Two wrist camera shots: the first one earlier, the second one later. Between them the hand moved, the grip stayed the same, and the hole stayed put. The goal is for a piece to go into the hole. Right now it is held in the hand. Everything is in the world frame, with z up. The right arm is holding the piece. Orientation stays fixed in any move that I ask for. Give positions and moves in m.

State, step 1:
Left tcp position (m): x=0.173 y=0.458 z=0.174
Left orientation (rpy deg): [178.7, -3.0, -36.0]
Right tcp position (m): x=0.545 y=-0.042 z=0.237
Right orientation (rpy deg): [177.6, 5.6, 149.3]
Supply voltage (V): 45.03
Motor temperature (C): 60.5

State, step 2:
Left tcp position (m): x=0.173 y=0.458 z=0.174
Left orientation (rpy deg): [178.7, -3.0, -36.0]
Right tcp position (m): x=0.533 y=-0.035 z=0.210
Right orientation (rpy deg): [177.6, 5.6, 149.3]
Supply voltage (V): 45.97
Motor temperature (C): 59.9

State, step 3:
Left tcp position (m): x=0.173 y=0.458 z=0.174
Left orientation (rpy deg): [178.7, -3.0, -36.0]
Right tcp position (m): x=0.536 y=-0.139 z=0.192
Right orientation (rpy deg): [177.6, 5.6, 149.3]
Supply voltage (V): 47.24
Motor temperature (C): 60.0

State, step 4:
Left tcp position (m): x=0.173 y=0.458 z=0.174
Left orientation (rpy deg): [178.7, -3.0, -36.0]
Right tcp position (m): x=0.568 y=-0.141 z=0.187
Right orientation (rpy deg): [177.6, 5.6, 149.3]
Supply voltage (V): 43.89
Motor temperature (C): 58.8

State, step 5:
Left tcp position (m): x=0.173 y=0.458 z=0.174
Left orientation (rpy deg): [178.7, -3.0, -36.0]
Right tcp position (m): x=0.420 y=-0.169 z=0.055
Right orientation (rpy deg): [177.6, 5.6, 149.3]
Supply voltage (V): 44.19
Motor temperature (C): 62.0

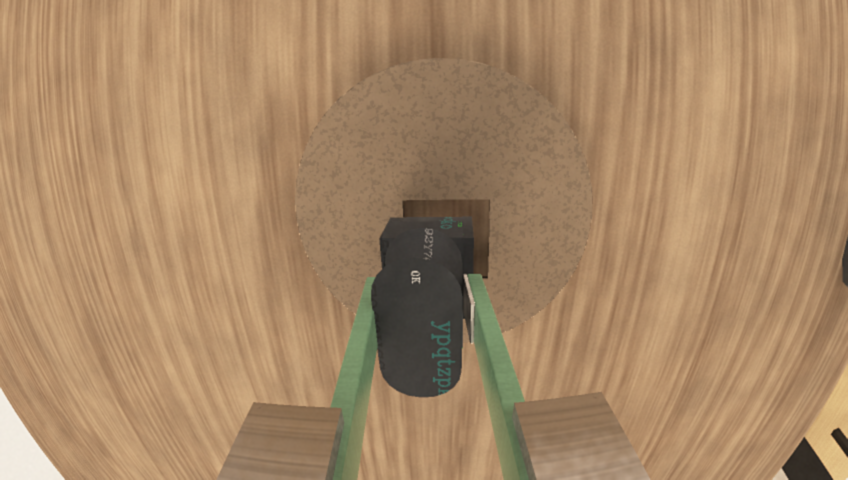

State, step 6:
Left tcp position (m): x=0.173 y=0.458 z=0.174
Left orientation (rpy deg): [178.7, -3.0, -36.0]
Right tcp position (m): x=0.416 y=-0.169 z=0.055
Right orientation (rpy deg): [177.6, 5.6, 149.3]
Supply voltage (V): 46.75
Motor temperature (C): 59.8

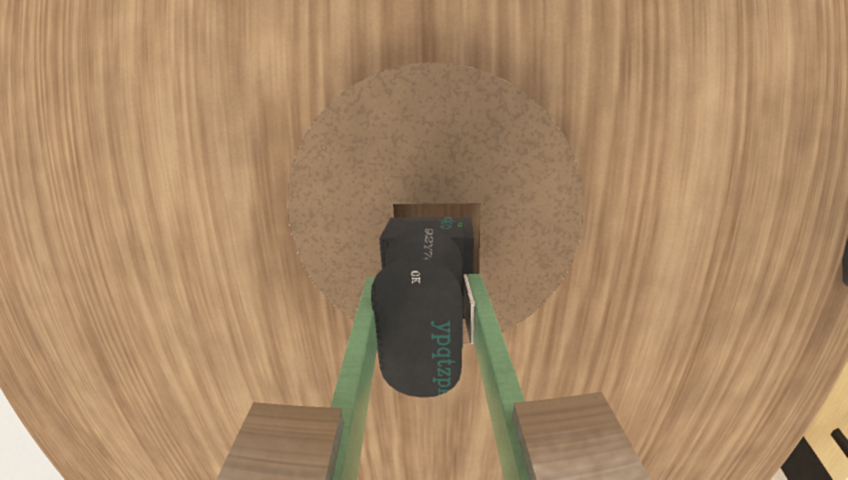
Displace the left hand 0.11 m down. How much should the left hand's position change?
x=0.000 y=0.000 z=-0.110
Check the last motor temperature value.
59.8 C
